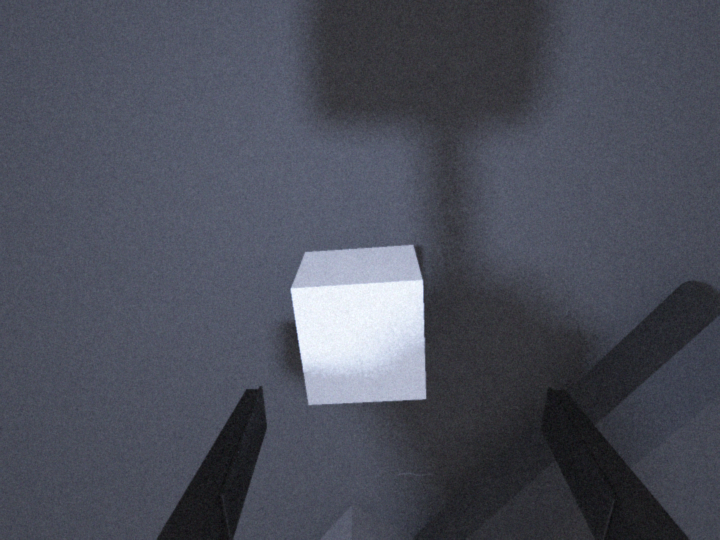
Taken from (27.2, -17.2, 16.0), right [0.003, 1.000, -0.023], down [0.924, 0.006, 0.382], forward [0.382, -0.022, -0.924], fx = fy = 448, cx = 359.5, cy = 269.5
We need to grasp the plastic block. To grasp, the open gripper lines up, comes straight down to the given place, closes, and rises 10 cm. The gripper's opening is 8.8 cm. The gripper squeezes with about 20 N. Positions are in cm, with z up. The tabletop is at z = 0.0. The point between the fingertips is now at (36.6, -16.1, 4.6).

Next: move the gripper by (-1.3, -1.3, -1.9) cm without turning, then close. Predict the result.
It's held firmly, and lifts cleanly.

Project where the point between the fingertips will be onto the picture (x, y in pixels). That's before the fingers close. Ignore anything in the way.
(364, 341)

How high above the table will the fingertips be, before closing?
2.7 cm

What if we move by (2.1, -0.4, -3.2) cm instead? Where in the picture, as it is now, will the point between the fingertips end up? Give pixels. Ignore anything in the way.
(387, 396)

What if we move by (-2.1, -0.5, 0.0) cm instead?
(389, 350)

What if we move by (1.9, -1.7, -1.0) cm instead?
(350, 431)
